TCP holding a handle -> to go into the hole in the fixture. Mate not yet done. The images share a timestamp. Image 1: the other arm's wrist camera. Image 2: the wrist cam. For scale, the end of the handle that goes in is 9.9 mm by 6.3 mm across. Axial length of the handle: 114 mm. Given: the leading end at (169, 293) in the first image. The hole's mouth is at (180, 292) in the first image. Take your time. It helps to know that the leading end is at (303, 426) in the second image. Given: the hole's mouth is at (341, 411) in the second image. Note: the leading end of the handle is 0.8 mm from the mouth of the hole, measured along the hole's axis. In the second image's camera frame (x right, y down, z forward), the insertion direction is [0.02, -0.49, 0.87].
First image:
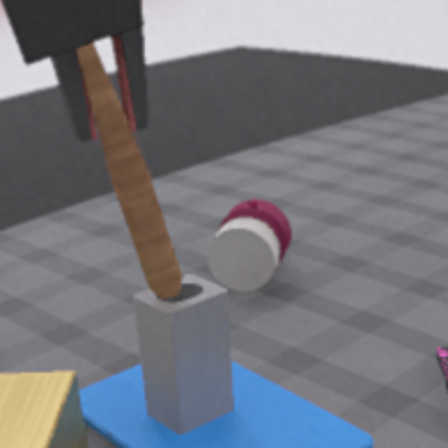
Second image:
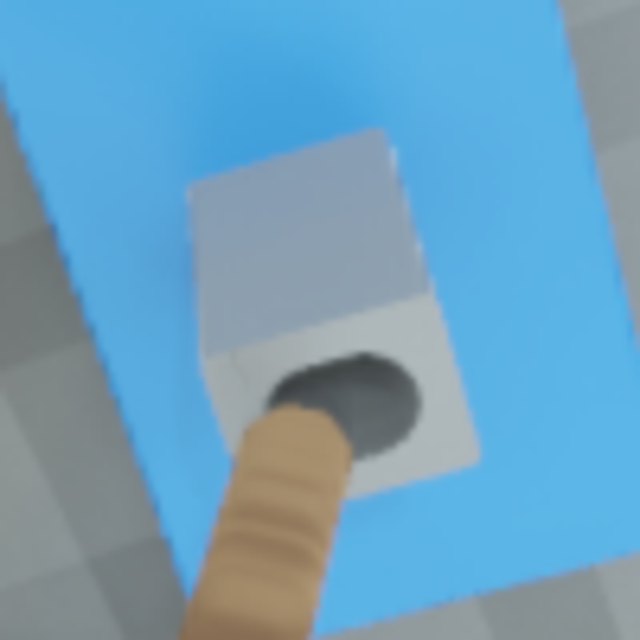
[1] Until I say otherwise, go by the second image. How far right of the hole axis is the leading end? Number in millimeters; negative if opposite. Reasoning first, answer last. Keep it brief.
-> Leading end at (303, 426), hole at (341, 411)
Gap along the axis ≈ 0.8 mm
Pushed straight in, it lands at (302, 422)
Its miss has a component of 40.7 px left
Scale that way ≈ 11.43 px/mm
Offset = 40.7 / 11.43 = 3.6 mm
=> -3.6

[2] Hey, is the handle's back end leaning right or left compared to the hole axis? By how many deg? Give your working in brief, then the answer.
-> Leading end at (303, 426)
20 mm back along its center line: (266, 558)
If it were straight, that would be at (322, 547)
The difference has a component of 56.9 px left
At about 12.5 px/mm, that's 56.9 / 12.5 = 4.6 mm
Its back end leans asin(4.6 / 20) = 13° that way, so its leading end points right
=> 13 degrees left

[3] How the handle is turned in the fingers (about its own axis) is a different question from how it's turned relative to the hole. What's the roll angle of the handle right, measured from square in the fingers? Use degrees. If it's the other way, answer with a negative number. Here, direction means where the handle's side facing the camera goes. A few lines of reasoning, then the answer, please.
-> Across its leading end, its midline runs from (270, 418) to (335, 434)
Square in the fingers, that would run from (269, 423) to (336, 430)
So it's rolled about 9° right
=> 9

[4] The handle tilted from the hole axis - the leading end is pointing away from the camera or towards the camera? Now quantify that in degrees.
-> 1 degree towards

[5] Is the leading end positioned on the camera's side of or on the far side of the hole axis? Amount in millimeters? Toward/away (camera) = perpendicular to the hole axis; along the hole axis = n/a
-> 0.4 mm to the far side

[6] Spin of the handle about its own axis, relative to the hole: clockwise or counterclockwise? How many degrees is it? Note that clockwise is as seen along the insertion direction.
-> 27 degrees clockwise
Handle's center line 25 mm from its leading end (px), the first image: (143, 217)
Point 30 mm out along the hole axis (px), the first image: (170, 191)
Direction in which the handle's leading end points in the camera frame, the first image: [0.28, 0.73, 0.62]
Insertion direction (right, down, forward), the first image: [0.09, 0.84, 0.53]
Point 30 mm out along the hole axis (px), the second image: (378, 600)
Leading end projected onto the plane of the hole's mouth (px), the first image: (169, 296)
